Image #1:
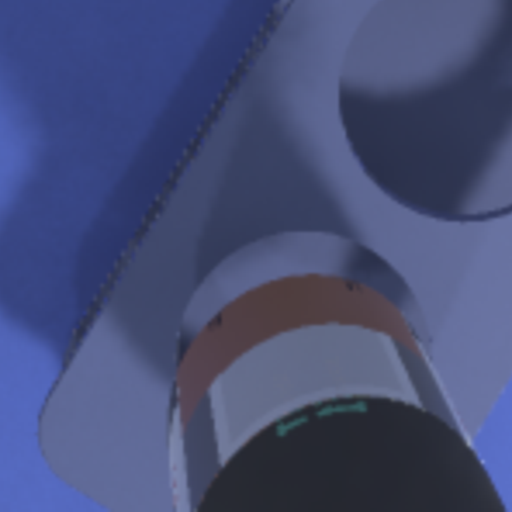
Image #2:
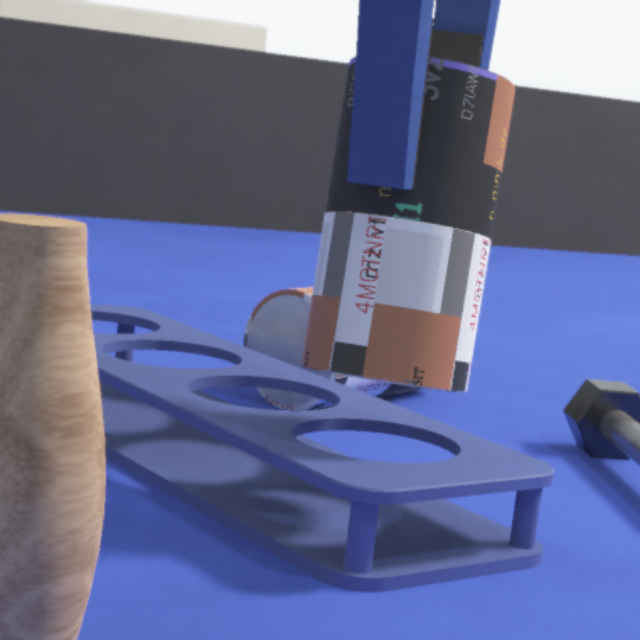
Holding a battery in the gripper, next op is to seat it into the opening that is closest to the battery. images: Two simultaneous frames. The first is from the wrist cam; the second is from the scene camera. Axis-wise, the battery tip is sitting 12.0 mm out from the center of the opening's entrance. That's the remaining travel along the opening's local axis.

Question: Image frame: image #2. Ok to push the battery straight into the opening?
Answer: Not yet. Swing the battery's tail end 2° left and 10° closer to the camera, pivoting on its tip. Then slide it straight in.
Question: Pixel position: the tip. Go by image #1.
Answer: [302, 408]
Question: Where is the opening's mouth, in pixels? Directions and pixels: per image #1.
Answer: [303, 359]
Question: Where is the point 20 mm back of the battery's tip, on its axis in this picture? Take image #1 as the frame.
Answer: [328, 501]
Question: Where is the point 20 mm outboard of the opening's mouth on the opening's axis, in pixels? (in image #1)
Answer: [298, 444]
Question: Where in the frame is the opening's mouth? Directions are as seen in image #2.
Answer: [376, 439]
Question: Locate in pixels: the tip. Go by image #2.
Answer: [383, 380]
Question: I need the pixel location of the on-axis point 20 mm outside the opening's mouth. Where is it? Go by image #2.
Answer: [387, 340]
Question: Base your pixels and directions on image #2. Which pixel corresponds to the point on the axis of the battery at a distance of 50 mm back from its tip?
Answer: [423, 129]
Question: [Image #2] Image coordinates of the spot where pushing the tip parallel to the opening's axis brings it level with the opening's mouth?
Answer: [376, 439]
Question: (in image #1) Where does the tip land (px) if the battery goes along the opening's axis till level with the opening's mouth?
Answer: [304, 359]
